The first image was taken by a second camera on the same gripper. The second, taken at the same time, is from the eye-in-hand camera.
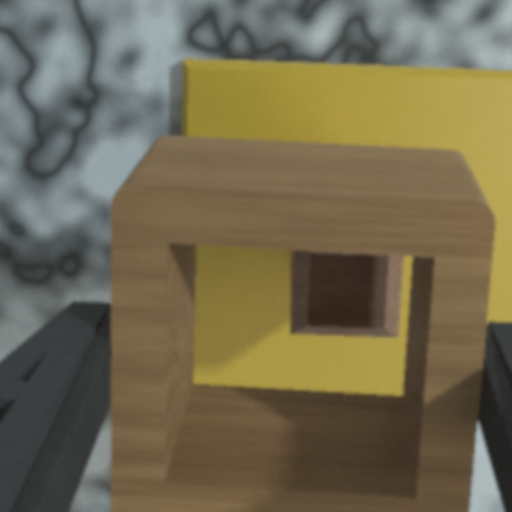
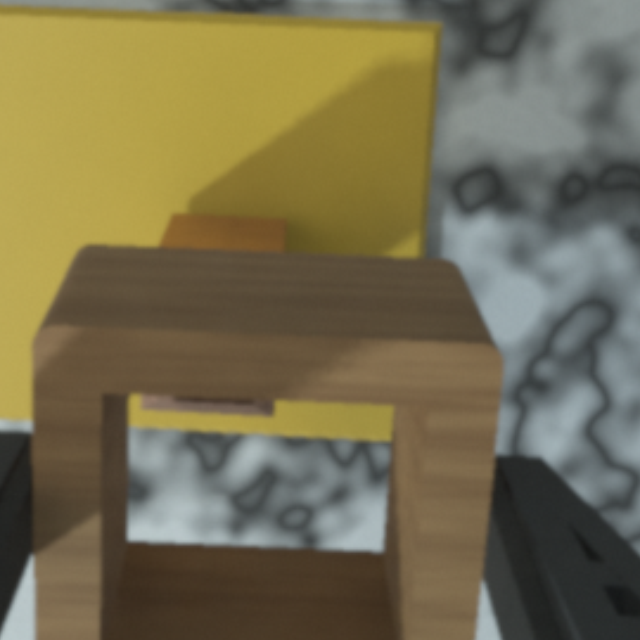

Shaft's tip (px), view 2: (206, 358)

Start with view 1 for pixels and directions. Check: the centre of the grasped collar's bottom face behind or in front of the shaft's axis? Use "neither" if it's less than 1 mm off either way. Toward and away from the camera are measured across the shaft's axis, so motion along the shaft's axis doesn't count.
In front
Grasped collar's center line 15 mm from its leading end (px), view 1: (297, 347)
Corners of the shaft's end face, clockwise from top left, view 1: (310, 252), (389, 255), (384, 328), (307, 326)
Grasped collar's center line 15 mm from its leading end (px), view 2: (259, 509)
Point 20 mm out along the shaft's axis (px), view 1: (358, 364)
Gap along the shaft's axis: 9 mm
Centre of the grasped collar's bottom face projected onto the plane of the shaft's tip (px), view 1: (301, 264)
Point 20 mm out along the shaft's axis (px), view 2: (185, 449)
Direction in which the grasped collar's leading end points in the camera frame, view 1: [0.04, -0.23, 0.97]
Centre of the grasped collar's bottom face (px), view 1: (302, 290)
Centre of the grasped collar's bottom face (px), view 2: (260, 428)
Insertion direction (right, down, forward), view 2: [0.06, -0.28, 0.96]
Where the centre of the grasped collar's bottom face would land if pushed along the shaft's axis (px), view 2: (264, 391)
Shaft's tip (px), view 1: (347, 290)

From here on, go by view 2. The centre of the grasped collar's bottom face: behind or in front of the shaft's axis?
Behind

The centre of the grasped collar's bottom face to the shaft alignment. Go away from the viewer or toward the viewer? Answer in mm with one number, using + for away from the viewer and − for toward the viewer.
-2
